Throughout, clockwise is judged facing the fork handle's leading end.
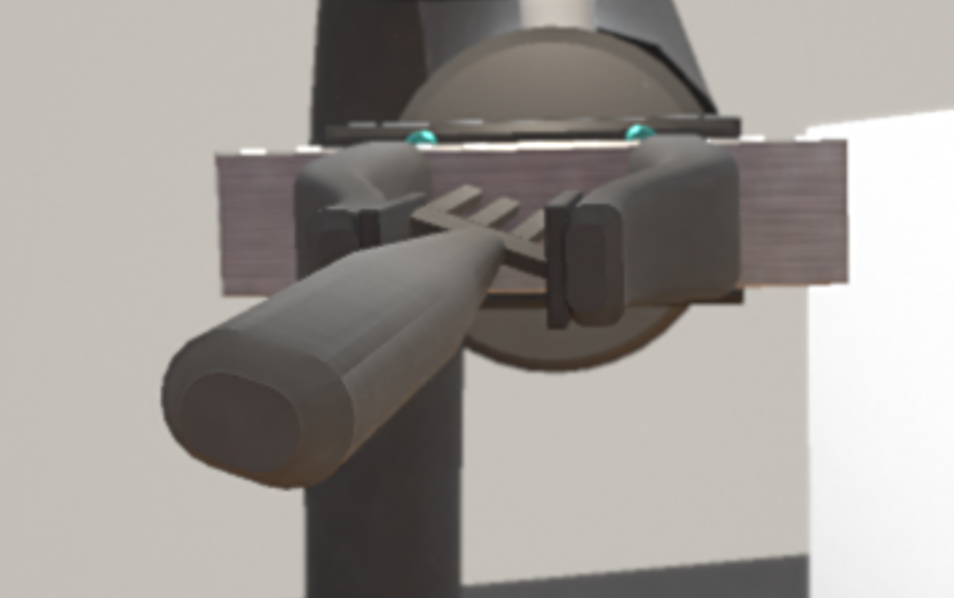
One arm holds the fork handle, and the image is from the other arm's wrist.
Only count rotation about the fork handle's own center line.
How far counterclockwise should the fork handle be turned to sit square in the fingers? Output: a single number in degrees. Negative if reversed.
+19

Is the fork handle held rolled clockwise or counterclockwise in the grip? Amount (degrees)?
Clockwise, 19 degrees
